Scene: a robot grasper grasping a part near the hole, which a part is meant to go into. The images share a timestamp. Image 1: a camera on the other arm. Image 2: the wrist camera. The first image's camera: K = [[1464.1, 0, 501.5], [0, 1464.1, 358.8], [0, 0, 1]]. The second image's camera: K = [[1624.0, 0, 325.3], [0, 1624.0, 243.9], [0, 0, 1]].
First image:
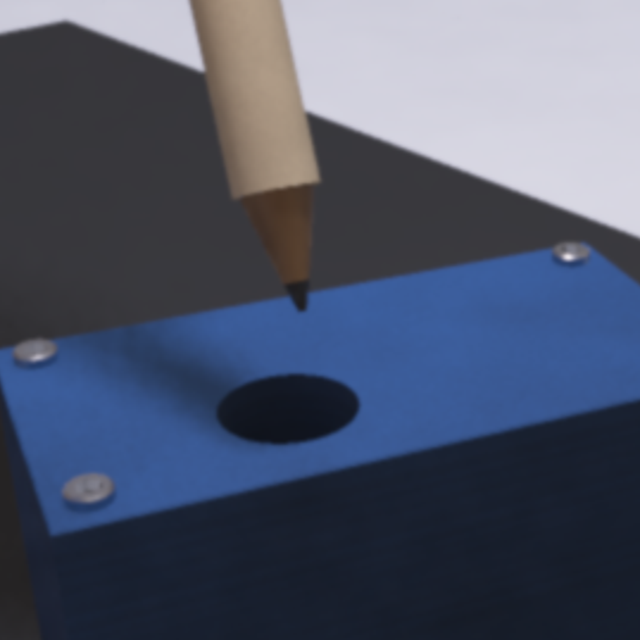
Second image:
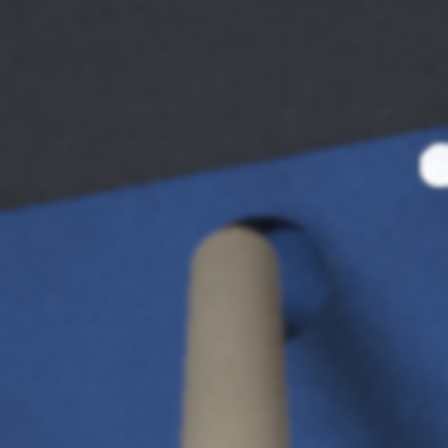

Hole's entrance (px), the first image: [288, 407]
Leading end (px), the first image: [302, 311]
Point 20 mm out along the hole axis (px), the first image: [278, 267]
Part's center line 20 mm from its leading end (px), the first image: [267, 148]
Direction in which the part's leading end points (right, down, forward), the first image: [0.20, 0.98, 0.07]
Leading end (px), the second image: [234, 222]
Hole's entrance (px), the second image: [262, 280]
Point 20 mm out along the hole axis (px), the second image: [247, 278]
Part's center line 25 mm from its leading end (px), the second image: [235, 305]
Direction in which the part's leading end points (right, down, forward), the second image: [-0.05, -0.39, 0.92]
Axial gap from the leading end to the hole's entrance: 17.1 mm
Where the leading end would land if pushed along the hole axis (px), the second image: [248, 229]
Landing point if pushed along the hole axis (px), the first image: [310, 433]
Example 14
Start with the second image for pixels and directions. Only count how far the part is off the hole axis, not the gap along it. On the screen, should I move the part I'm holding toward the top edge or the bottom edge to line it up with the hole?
bottom
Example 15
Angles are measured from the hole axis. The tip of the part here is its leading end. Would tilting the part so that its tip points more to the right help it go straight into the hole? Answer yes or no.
yes
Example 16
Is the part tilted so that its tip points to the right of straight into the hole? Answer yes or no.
no
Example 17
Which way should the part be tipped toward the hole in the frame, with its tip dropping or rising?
dropping
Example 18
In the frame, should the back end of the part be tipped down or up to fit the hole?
up
